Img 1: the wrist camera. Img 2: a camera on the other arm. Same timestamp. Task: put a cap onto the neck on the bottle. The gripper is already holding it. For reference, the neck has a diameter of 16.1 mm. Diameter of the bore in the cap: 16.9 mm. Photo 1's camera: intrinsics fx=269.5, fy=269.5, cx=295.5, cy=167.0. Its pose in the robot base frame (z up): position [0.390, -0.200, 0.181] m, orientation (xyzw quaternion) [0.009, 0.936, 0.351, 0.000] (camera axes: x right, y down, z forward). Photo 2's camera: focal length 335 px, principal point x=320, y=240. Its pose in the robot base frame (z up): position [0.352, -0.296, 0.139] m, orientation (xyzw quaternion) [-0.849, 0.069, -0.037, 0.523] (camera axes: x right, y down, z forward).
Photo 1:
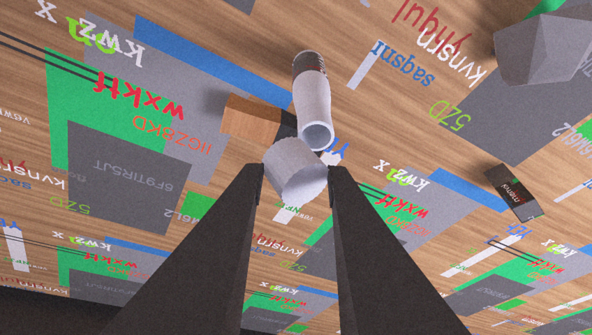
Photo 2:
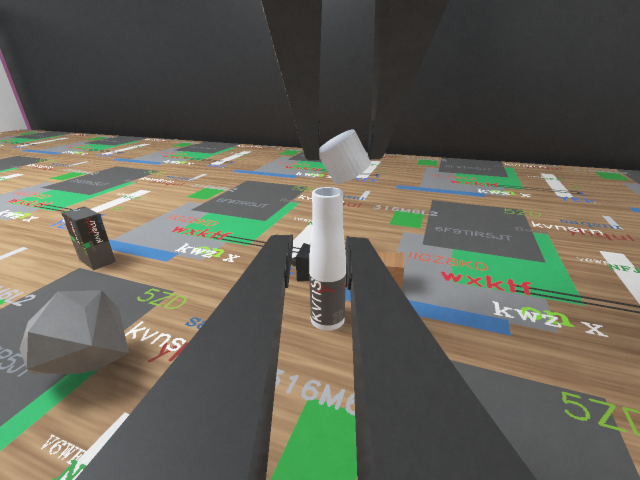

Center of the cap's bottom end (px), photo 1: x=284, y=158
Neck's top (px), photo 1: x=316, y=137
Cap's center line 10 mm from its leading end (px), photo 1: x=295, y=172
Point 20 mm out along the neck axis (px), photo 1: x=319, y=167
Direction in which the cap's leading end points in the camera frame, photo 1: [-0.50, -0.61, 0.62]
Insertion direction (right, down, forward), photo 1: [-0.01, -0.66, 0.75]
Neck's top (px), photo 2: x=327, y=191
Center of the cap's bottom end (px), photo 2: x=352, y=171
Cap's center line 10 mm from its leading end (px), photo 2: x=343, y=155
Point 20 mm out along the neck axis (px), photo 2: x=327, y=152
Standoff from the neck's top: 8 mm
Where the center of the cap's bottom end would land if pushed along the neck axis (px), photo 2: x=351, y=187
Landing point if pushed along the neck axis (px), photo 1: x=284, y=146

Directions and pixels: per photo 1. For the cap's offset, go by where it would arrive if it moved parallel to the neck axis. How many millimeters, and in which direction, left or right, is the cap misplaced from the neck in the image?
14 mm, left

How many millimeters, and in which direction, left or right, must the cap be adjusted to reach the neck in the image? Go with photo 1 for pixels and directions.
14 mm, right

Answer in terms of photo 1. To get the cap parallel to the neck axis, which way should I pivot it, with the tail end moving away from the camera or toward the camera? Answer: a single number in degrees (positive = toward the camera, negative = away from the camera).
+5

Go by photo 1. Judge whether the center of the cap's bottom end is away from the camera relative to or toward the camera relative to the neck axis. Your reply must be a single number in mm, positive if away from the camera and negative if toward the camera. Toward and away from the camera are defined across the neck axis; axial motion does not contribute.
+5

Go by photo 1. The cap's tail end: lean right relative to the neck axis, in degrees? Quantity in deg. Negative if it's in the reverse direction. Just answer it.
+29

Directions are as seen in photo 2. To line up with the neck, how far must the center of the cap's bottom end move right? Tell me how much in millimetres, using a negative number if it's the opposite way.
-13

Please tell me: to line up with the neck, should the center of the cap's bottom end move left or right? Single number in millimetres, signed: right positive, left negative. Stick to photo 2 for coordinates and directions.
-13
